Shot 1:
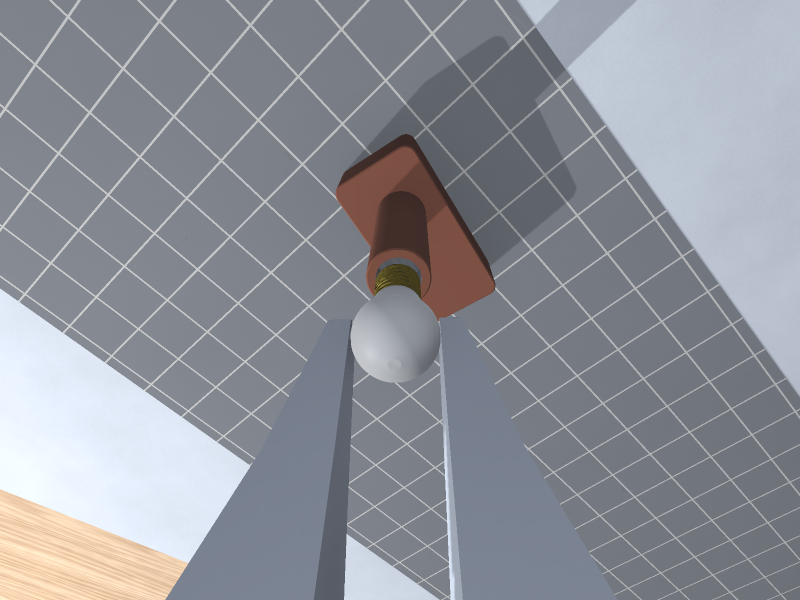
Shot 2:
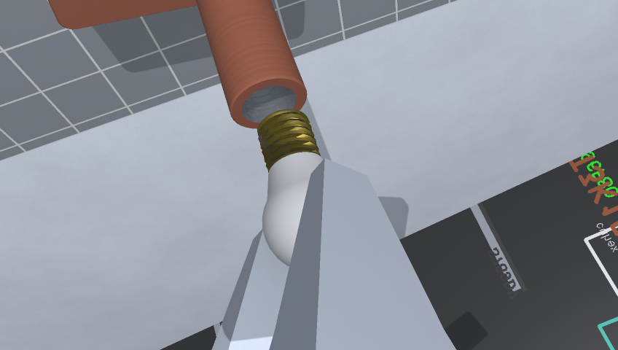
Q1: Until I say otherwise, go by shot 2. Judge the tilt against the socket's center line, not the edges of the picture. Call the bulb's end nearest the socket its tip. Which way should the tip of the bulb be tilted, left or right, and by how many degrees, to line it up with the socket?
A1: Left, 2 degrees

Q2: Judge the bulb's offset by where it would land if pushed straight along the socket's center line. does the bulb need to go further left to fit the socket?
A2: yes

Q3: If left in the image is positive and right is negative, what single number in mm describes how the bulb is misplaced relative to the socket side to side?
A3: -1.2 mm

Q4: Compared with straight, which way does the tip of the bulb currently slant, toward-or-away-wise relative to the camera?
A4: Away from the camera

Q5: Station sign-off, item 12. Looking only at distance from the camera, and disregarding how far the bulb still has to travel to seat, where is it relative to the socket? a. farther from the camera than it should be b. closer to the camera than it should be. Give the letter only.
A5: a
